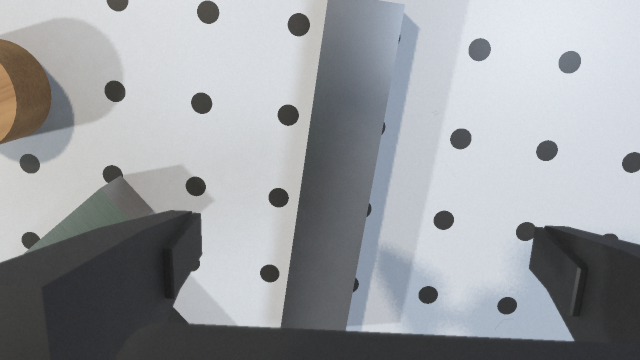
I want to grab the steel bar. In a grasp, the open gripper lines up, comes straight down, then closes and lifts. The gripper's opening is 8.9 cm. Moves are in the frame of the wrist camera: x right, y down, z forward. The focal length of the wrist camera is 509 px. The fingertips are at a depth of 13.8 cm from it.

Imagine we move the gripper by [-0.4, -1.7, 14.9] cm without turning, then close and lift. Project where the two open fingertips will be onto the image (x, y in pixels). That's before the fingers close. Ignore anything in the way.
[255, 175] and [413, 181]

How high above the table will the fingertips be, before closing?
0.6 cm

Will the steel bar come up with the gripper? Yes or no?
Yes

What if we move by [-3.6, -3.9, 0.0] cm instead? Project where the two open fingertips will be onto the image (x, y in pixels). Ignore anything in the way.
[71, 90] and [398, 102]

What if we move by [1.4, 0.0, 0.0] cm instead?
[254, 233] and [584, 247]

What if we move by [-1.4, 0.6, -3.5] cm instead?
[94, 279] and [532, 298]

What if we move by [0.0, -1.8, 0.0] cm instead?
[202, 168] and [531, 181]

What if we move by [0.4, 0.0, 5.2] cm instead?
[246, 219] and [484, 228]
